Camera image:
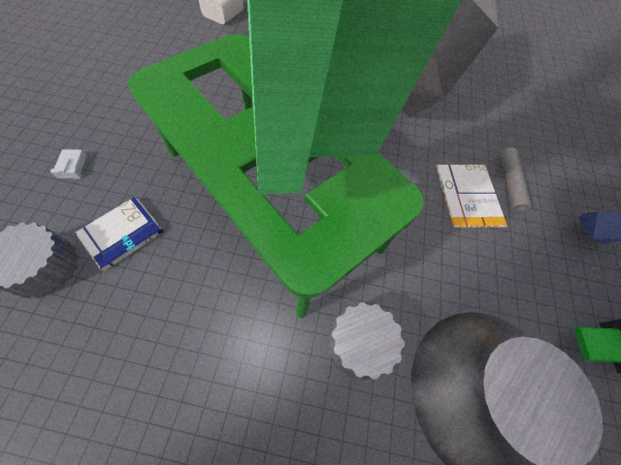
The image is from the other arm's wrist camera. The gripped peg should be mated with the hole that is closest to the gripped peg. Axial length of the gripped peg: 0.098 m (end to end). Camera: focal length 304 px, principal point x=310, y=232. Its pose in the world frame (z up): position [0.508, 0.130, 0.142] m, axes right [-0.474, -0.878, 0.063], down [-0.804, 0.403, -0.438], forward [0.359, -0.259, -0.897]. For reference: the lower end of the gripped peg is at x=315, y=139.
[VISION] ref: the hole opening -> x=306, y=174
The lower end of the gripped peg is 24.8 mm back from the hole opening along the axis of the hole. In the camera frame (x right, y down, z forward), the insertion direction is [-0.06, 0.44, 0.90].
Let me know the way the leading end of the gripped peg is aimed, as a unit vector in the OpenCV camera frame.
[-0.13, 0.37, 0.92]

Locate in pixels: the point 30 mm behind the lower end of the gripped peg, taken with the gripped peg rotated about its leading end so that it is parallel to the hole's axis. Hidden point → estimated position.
x=326, y=39

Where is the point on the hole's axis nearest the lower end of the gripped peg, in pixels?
x=310, y=125

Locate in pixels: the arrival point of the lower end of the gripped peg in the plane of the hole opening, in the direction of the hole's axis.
x=310, y=186

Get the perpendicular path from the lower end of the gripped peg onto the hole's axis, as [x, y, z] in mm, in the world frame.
[5.7, -1.4, 0.0]

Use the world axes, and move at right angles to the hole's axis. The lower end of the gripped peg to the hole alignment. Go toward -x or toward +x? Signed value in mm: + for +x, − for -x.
5.7

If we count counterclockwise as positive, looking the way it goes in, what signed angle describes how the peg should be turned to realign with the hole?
32°

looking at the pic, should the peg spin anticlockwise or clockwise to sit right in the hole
anticlockwise

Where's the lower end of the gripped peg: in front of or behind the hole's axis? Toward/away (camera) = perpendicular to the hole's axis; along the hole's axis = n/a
in front

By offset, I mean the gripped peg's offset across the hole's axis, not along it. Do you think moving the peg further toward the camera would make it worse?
Yes

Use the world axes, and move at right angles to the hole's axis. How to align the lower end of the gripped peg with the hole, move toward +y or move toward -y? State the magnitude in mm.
-y, 1.4 mm

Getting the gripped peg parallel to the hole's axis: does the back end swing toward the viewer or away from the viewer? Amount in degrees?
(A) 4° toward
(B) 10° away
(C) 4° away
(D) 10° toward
C
